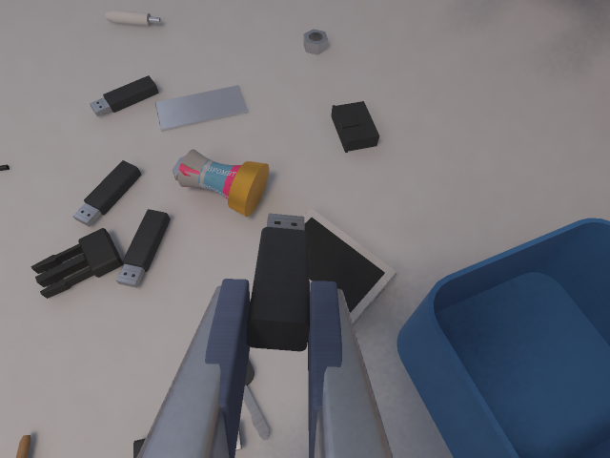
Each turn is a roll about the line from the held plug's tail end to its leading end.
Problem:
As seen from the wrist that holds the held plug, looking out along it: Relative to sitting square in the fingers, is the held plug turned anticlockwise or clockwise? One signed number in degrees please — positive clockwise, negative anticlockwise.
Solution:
5
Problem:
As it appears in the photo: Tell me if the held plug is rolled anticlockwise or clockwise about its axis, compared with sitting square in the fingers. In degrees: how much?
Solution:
5° clockwise
